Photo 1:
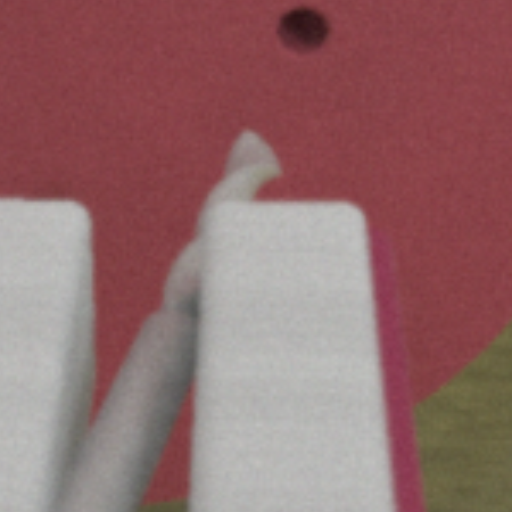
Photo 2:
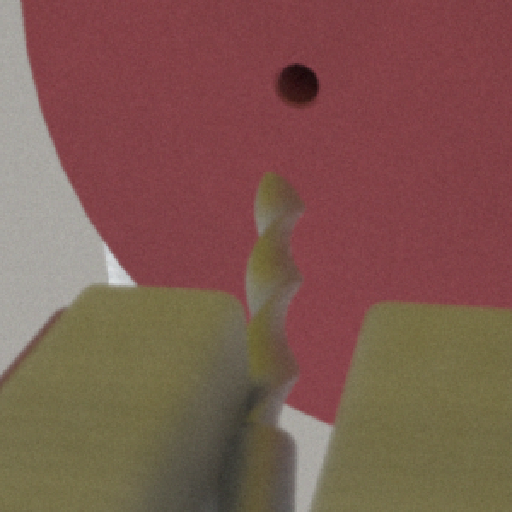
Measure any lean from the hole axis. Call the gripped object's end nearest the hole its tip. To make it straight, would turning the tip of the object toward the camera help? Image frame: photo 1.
Yes
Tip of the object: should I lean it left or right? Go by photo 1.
Left.
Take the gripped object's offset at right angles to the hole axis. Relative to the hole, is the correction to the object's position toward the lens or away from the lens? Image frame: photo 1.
Away from the lens
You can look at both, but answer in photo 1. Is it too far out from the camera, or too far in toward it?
Too far in toward the camera, 1.4 mm.
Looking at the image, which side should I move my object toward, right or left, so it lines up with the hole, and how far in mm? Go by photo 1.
Right, 3.7 mm
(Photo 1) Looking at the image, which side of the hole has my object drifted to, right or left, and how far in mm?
Left, 3.7 mm
